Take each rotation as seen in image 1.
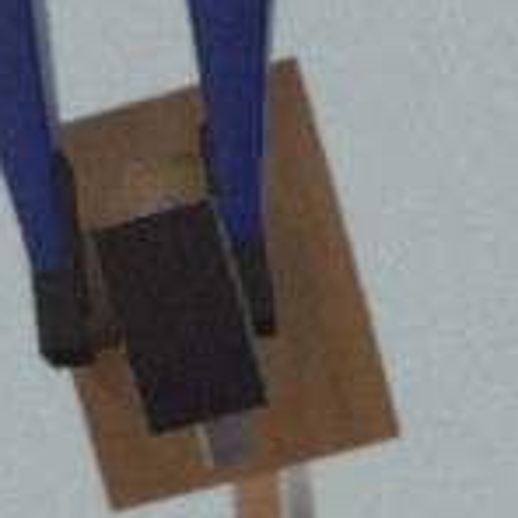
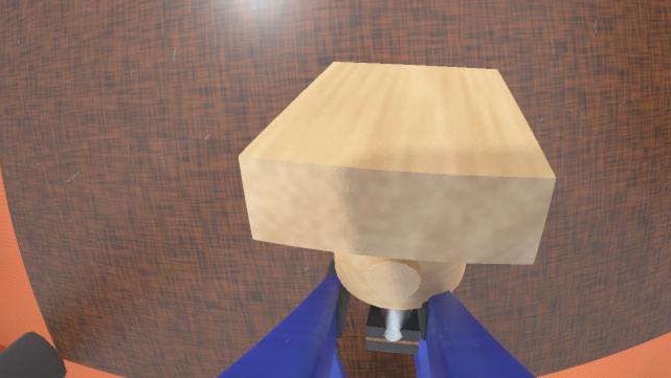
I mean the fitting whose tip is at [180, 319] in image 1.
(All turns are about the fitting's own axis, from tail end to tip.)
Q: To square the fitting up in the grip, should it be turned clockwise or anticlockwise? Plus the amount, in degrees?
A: Clockwise, 6°
